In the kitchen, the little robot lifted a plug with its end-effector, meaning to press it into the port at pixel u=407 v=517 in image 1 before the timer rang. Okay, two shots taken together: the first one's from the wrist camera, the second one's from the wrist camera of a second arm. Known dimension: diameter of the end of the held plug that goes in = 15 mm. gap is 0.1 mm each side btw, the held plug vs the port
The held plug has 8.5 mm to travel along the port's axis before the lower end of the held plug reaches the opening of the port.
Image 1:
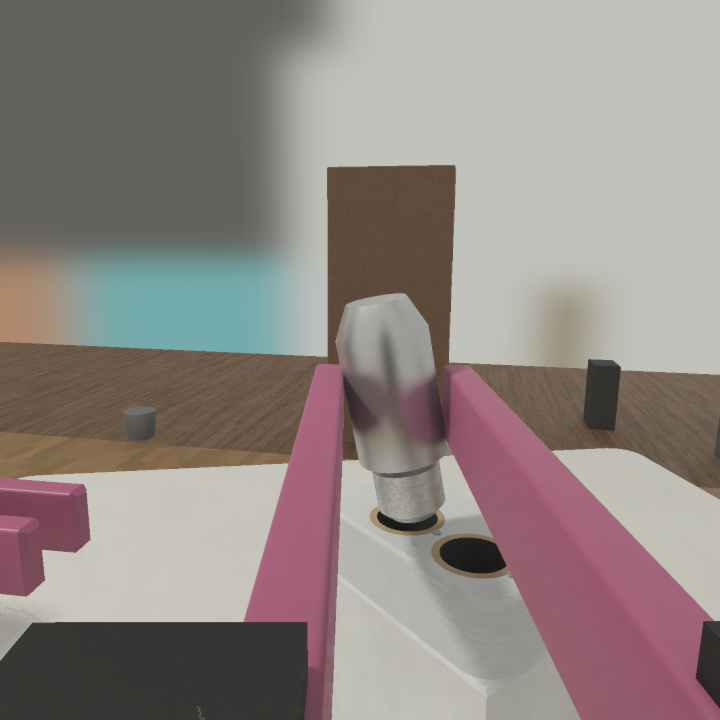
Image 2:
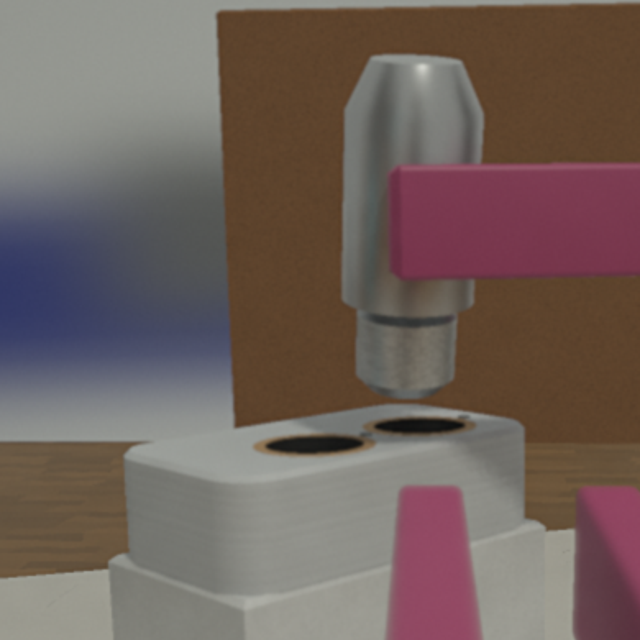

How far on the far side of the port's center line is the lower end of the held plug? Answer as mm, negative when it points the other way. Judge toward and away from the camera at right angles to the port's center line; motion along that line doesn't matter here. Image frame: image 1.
-13.9
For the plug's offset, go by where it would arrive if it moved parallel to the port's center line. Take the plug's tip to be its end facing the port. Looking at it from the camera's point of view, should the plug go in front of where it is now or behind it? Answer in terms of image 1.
behind
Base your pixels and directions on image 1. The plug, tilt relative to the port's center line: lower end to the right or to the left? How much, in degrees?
right, 11°
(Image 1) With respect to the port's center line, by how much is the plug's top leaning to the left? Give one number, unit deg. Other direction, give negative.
11
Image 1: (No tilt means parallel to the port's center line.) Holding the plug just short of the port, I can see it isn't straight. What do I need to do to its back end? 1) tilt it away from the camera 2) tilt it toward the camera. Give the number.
1
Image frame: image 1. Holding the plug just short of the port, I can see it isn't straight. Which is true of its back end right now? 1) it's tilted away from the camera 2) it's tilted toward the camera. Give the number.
2
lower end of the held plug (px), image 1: x=413, y=510
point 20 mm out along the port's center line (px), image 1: x=409, y=441
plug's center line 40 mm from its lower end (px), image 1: x=382, y=338
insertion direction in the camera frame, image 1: [-0.01, 0.98, 0.20]
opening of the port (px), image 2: x=314, y=444
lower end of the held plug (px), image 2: x=404, y=387
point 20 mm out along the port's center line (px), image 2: x=310, y=314
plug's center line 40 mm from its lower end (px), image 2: x=414, y=120
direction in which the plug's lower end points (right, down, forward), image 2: [-0.05, 0.92, 0.39]
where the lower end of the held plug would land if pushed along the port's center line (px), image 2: x=405, y=441
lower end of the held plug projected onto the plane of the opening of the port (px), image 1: x=412, y=545
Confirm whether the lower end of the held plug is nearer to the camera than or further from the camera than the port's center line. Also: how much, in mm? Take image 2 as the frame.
further, 1.1 mm
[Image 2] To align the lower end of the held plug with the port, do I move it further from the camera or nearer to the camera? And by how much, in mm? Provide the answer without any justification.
nearer, 1.1 mm
